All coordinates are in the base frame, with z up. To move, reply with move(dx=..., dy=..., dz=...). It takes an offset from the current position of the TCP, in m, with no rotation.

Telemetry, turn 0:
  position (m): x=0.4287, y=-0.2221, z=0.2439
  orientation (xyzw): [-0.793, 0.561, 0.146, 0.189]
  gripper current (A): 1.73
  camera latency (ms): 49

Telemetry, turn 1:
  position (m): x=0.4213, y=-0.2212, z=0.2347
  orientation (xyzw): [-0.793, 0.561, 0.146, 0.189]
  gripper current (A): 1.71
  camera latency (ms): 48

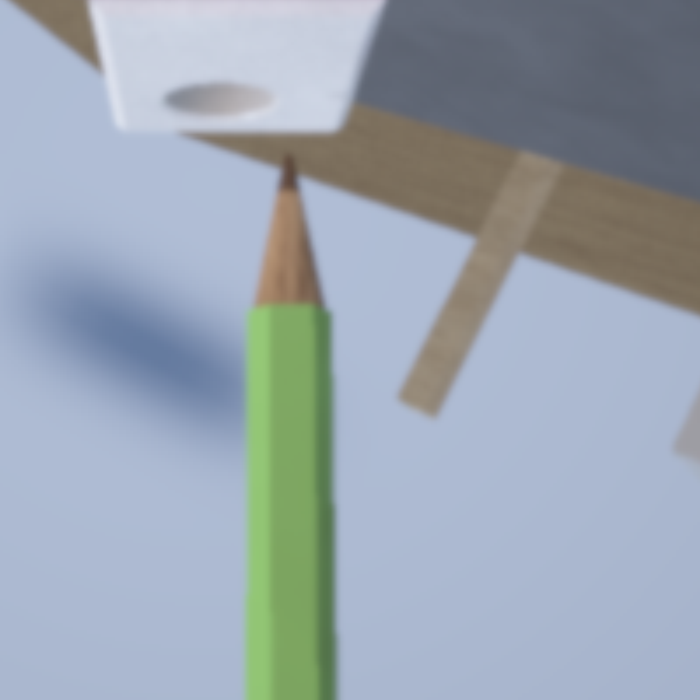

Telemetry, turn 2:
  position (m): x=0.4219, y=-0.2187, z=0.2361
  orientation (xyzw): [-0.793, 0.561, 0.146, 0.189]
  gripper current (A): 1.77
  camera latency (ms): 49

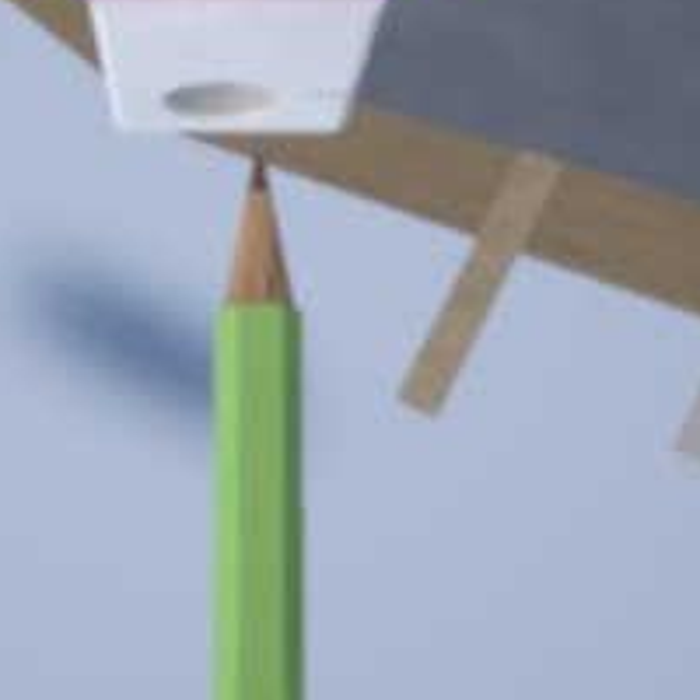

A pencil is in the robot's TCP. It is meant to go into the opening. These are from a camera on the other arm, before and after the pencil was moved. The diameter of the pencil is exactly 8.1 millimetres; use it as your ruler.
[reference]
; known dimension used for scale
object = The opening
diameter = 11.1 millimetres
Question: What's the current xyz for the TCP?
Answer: x=0.4219, y=-0.2187, z=0.2361
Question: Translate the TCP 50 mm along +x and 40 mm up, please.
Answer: move(dx=0.0500, dy=0.0000, dz=0.0400)
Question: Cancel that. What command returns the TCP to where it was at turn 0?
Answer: move(dx=0.0068, dy=-0.0034, dz=0.0078)
